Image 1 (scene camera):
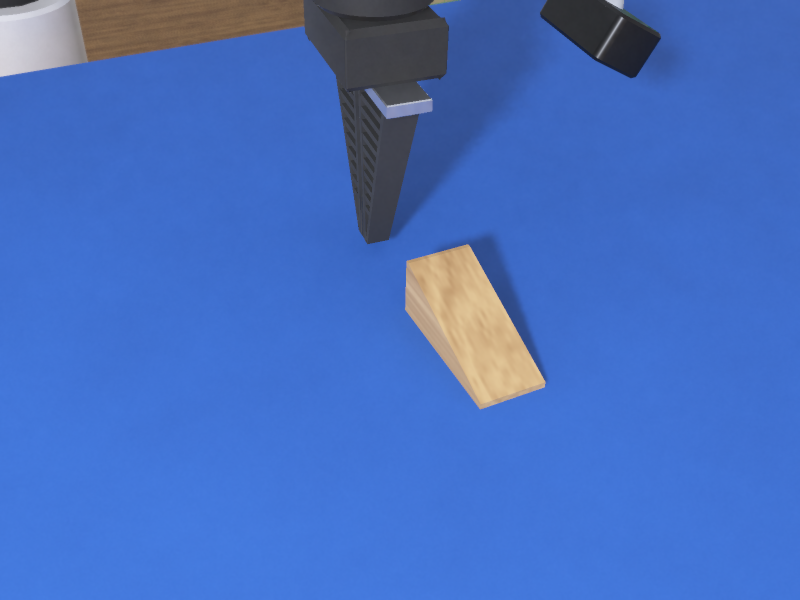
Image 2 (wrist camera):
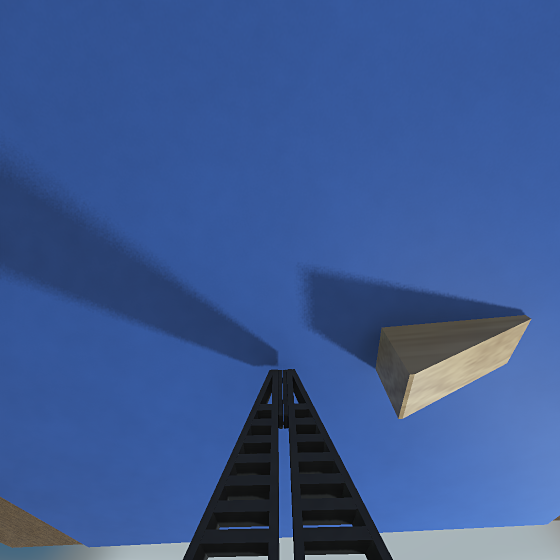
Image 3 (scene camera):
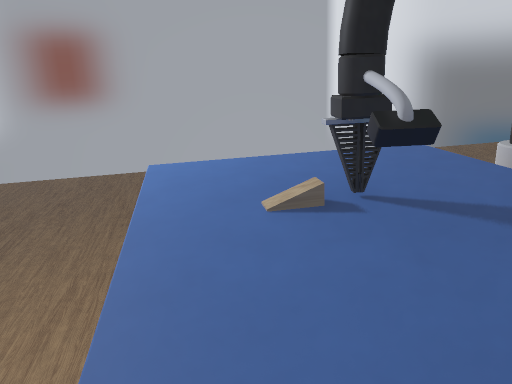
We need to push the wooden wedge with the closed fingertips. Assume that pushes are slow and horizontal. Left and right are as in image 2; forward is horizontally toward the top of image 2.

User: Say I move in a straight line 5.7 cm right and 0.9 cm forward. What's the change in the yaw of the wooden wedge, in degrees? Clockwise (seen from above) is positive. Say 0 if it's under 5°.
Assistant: 0

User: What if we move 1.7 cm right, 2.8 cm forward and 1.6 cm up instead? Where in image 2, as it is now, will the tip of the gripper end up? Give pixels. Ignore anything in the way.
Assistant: (323, 364)
